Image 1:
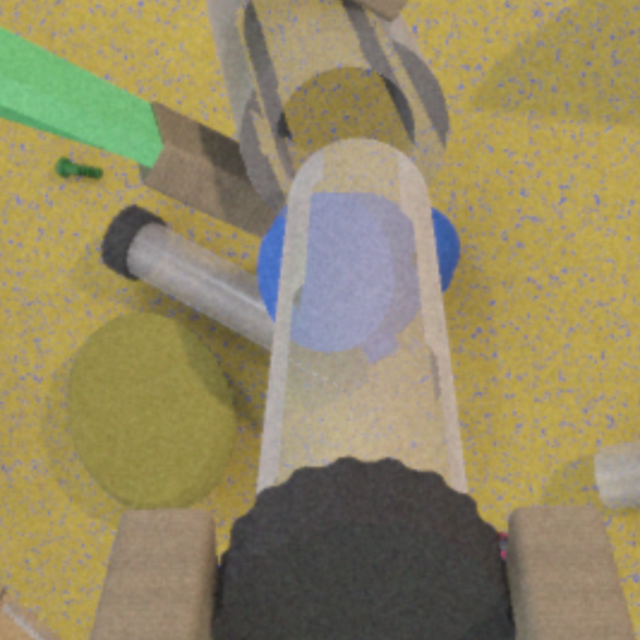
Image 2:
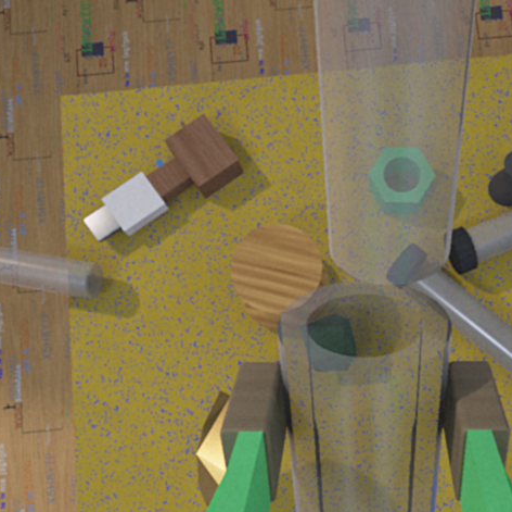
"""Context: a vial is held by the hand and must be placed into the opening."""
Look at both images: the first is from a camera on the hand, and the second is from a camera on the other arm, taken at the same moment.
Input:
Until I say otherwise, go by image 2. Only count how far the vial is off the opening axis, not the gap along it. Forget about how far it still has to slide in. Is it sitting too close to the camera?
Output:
No
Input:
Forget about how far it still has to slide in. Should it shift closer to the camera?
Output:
Yes
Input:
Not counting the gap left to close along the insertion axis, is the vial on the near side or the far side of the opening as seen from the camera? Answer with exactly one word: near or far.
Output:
far
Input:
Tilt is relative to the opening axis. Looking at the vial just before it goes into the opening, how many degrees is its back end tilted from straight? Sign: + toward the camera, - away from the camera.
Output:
+11°
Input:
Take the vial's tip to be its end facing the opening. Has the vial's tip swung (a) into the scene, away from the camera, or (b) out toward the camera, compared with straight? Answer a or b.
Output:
a
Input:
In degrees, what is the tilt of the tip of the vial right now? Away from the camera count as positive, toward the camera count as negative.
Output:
+11°
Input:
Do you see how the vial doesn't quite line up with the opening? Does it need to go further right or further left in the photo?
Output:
It needs to go further left.
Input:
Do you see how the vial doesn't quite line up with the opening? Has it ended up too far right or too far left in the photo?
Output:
It's ended up too far right.
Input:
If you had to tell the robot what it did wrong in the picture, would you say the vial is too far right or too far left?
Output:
I'd say it's too far right.
